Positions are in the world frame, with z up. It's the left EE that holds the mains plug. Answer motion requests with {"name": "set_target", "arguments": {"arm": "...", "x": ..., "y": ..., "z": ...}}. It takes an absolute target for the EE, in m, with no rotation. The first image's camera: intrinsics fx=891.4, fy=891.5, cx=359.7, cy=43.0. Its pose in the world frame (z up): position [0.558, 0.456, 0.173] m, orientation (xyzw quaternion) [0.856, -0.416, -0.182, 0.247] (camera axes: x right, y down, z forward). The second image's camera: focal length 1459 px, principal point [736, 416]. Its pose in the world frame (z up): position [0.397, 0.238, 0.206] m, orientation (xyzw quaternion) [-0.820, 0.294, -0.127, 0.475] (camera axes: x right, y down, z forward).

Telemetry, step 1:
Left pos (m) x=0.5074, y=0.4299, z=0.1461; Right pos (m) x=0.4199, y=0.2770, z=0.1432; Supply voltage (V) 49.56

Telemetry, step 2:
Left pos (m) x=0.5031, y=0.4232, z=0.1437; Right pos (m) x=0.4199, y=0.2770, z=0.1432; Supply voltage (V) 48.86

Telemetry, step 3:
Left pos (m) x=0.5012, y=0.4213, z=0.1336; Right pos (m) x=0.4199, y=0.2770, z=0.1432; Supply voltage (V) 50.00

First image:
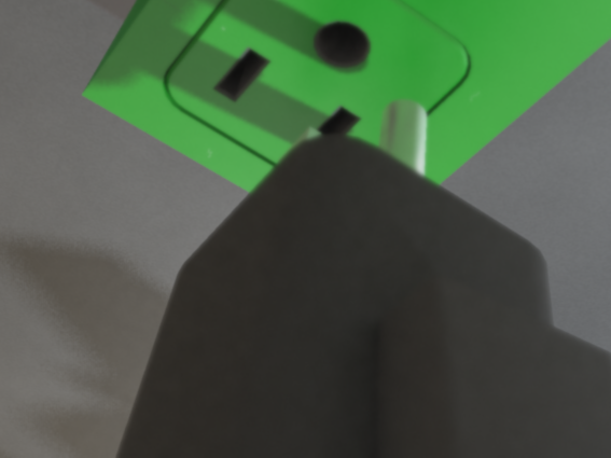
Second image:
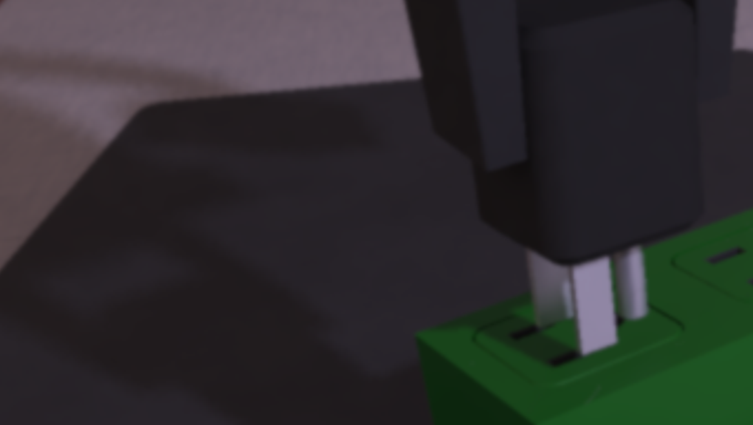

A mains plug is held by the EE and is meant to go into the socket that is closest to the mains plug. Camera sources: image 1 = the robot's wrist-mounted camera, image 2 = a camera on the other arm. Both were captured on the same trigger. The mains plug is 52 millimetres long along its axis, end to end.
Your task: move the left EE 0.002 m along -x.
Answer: {"name": "set_target", "arguments": {"arm": "left", "x": 0.4992, "y": 0.4213, "z": 0.1336}}
